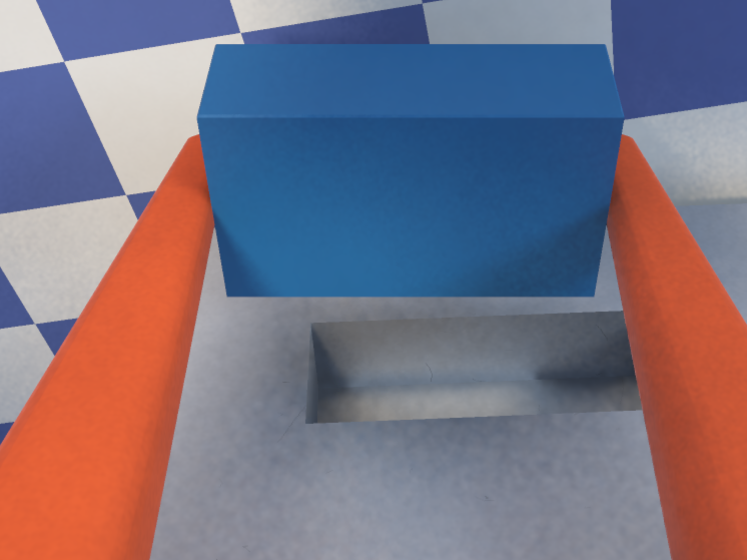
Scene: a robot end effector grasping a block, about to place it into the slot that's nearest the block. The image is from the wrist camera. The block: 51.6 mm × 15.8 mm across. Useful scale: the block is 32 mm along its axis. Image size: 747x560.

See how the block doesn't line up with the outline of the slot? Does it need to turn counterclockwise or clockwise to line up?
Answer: counterclockwise
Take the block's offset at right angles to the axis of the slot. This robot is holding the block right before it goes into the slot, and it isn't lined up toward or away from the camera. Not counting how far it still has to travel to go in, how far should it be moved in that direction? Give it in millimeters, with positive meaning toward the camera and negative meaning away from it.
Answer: +8.8 mm
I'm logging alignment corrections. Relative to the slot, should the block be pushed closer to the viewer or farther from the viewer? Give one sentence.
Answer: It should be pushed closer to the viewer.
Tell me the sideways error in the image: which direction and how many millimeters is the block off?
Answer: Left, 12.2 mm
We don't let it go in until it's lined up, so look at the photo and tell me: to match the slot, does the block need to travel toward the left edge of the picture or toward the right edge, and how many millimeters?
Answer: Toward the right edge, 12.2 mm
